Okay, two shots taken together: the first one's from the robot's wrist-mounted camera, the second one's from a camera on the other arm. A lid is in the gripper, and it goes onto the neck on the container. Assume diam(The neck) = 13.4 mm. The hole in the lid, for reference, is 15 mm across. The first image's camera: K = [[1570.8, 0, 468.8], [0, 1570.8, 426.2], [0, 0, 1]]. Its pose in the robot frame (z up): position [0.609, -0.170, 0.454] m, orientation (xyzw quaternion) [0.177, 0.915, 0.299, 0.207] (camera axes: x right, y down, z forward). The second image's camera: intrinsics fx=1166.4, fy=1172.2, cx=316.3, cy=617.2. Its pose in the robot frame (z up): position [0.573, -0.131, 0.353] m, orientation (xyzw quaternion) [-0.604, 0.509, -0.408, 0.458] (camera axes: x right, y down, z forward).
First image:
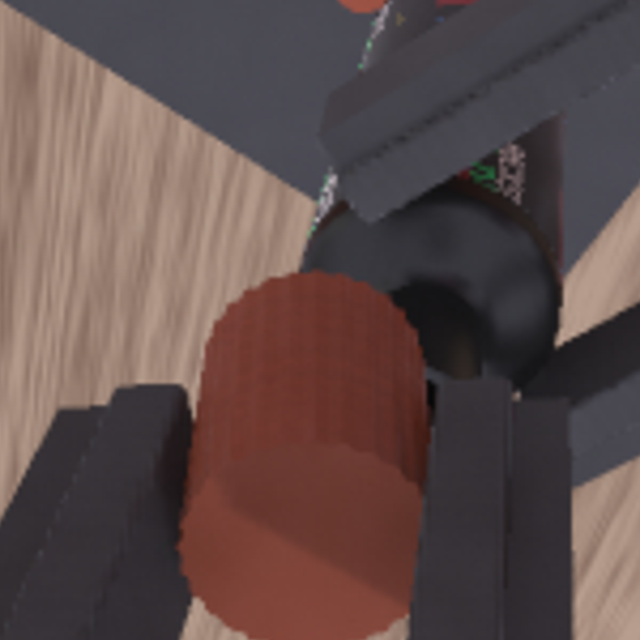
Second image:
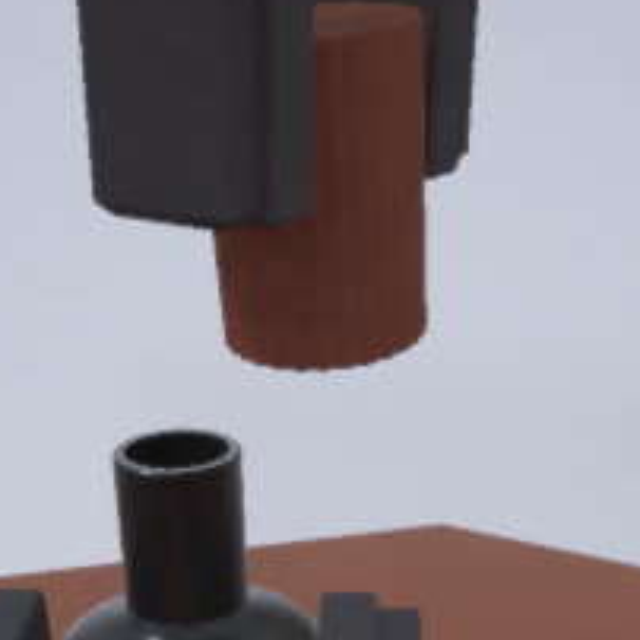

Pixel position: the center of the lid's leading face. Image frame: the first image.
[314, 369]

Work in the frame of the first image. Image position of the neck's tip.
[410, 423]

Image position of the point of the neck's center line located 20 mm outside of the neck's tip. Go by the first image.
[391, 545]

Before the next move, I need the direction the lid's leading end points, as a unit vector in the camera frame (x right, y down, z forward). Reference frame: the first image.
[-0.07, -0.54, 0.84]

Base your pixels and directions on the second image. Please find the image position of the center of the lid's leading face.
[325, 330]

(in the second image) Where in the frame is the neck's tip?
[176, 449]

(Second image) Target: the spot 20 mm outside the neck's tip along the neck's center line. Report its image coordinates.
[162, 249]

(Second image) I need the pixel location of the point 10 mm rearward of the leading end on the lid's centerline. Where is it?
[318, 225]

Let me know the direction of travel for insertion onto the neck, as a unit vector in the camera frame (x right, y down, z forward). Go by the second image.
[0.01, 0.88, 0.48]

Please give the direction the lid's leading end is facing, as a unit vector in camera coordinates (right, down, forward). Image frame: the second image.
[0.07, 0.82, 0.57]

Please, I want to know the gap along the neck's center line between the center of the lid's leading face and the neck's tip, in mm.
12.6

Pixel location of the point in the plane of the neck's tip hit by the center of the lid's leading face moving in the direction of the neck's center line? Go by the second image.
[326, 454]

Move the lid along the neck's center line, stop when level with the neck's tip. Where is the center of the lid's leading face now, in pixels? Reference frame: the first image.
[331, 300]

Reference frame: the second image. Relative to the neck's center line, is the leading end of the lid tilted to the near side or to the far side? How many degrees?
6.3 deg to the far side

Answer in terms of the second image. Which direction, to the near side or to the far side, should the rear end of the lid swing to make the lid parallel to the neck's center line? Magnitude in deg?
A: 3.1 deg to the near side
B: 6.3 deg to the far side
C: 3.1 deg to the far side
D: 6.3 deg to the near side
B

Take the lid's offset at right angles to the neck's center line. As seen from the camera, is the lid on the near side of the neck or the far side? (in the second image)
near

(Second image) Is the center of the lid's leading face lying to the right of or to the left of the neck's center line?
Right

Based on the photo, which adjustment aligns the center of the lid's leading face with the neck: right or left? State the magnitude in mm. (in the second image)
15.3 mm left

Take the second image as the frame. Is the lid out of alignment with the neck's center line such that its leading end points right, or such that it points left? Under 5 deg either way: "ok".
ok

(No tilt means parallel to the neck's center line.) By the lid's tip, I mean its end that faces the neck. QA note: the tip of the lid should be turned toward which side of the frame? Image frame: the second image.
Left
